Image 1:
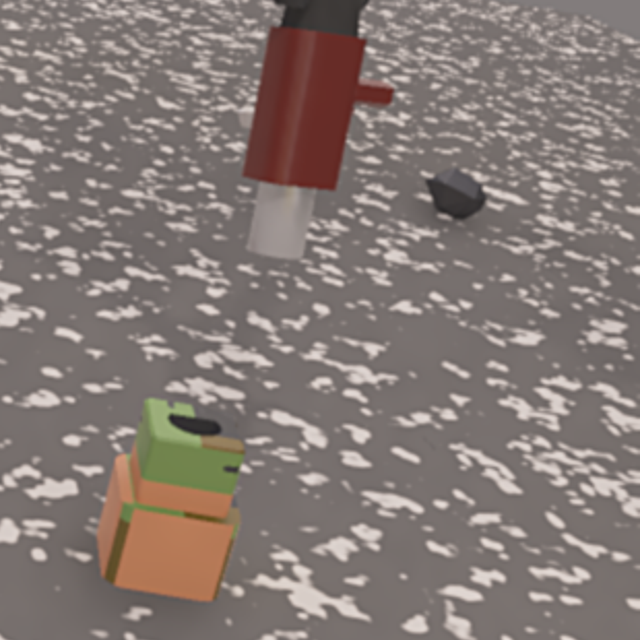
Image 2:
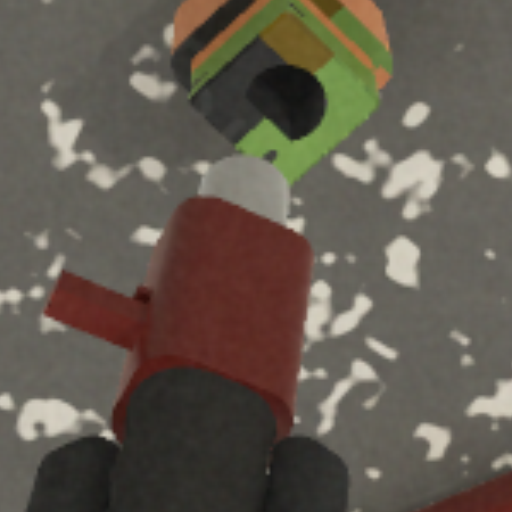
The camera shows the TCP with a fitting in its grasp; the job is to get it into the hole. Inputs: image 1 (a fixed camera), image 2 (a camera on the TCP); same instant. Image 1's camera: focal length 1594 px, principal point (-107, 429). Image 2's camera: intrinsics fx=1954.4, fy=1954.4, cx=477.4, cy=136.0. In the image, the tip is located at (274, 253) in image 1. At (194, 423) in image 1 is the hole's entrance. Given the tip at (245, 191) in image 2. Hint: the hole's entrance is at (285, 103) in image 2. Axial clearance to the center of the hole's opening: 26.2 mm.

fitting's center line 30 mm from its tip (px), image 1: (319, 25)
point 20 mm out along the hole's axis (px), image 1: (230, 293)
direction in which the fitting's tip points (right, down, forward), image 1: [-0.13, 0.96, 0.27]
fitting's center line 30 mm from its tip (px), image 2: (200, 430)
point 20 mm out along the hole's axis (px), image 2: (291, 188)
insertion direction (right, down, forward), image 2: [-0.12, -0.38, 0.92]
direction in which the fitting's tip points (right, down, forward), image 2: [0.00, -0.52, 0.86]
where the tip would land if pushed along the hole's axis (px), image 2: (243, 78)
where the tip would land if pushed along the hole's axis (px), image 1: (225, 425)
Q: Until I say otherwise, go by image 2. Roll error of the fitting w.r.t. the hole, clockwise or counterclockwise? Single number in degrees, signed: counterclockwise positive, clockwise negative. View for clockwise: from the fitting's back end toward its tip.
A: 20
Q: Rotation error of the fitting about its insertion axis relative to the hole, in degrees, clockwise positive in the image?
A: -20
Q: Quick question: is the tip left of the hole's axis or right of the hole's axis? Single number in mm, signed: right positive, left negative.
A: -3.8
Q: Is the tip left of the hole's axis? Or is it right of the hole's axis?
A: left
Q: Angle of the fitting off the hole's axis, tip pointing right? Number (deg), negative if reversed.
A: 7
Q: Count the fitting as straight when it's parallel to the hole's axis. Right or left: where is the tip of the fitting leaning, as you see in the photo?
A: right
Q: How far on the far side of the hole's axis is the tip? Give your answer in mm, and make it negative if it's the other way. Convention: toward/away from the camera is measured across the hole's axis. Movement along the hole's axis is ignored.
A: -2.7
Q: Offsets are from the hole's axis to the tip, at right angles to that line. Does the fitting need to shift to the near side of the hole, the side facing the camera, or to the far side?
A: far
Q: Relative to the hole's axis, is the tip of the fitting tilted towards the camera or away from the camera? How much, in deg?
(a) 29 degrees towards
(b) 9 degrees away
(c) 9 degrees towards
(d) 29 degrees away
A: c
